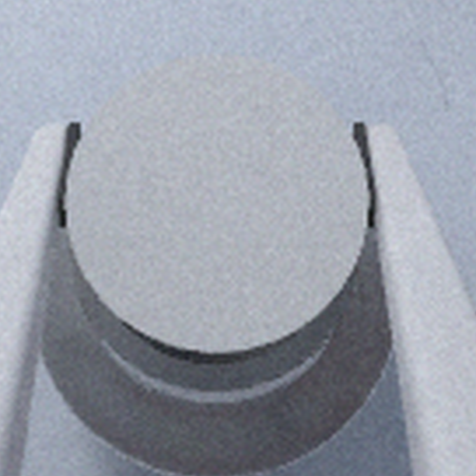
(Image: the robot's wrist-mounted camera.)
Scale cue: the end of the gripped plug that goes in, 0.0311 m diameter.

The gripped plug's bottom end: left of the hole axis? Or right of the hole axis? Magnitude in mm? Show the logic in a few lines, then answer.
Lower end at [216, 237], hole at [215, 240]
Gap along the axis ≈ 2.4 mm
Pushed straight in, it lands at [216, 240]
Its miss has a component of 0.6 px right
Scale that way ≈ 7.75 px/mm
Offset = 0.6 / 7.75 = 0.1 mm
Answer: 0.1 mm right

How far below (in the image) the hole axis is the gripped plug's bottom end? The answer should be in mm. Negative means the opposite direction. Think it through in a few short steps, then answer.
Lower end at [216, 237], hole at [215, 240]
Gap along the axis ≈ 2.4 mm
Pushed straight in, it lands at [216, 240]
Its miss has a component of 0.4 px down in the image
Scale that way ≈ 7.68 px/mm
Offset = 0.4 / 7.68 = 0.1 mm
Answer: 0.1

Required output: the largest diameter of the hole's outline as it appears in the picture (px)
243

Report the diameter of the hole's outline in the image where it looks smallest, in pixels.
240

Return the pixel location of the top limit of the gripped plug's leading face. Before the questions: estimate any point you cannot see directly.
[216, 139]

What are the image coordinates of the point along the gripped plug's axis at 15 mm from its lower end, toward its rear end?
[216, 214]

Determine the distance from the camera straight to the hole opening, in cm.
16.2 cm

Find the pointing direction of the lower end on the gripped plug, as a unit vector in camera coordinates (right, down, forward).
[0.00, 0.30, 0.96]

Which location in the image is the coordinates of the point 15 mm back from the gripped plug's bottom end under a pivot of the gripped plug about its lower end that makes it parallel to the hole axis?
[216, 214]

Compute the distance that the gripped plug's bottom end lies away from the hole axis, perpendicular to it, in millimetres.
0.1
